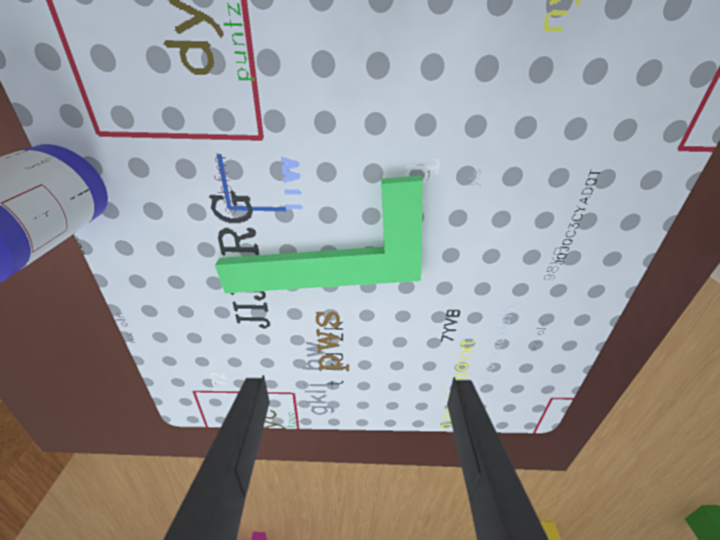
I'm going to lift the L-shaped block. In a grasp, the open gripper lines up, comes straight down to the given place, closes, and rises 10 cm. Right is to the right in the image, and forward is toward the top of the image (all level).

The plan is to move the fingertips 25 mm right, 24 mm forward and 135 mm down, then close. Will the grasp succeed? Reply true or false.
true

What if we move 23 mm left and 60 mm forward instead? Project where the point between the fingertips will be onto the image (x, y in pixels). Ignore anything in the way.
(279, 256)

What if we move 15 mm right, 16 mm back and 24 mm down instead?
(391, 368)

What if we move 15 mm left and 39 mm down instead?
(327, 321)

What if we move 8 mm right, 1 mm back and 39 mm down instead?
(375, 322)
